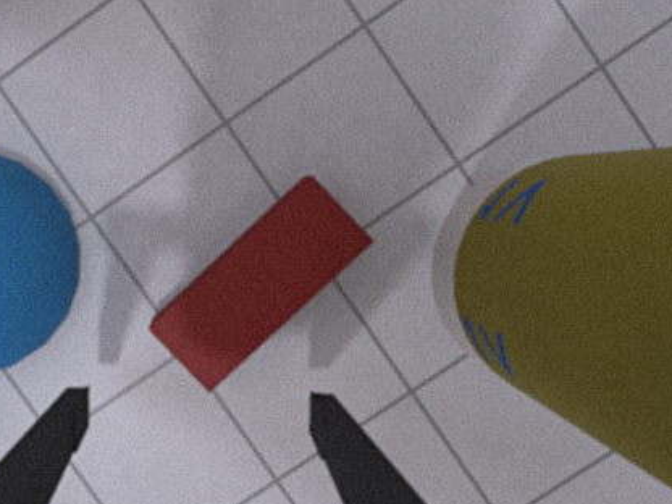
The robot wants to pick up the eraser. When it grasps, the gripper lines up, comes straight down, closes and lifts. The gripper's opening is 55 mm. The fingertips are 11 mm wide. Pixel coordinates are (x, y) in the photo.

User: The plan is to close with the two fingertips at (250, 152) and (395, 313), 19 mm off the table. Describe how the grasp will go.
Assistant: The fingers miss it, and close on air.
